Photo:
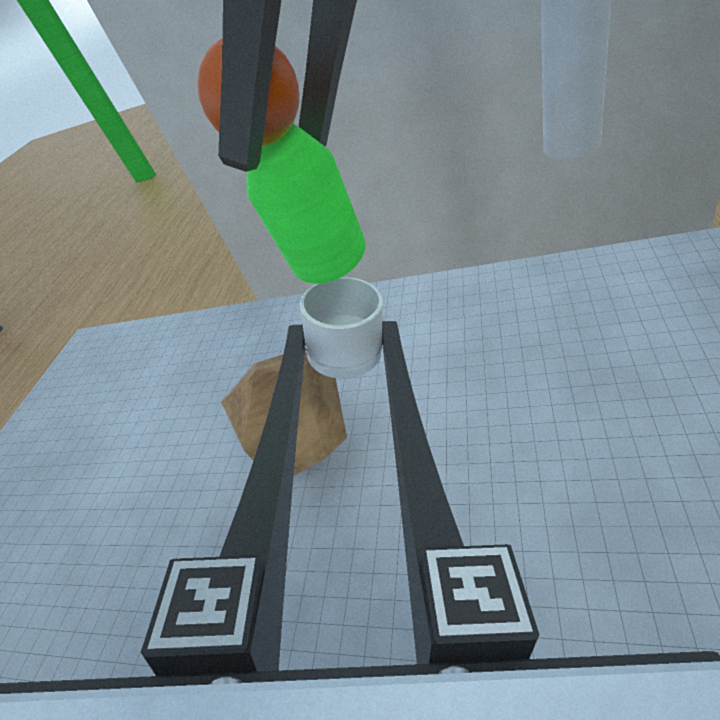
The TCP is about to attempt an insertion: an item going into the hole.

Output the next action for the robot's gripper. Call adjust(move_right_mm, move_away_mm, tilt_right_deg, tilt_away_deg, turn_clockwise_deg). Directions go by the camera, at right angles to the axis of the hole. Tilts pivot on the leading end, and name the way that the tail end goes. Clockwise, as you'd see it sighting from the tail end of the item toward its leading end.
adjust(3.4, -1.3, 16, 11, 0)
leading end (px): [328, 253]
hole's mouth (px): [341, 300]
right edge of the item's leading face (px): [364, 243]
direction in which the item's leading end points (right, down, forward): [0.28, 0.51, 0.81]
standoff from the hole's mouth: 19 mm
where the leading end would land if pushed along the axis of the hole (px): [331, 298]
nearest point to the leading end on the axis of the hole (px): [338, 255]
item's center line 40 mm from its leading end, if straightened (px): [317, 124]
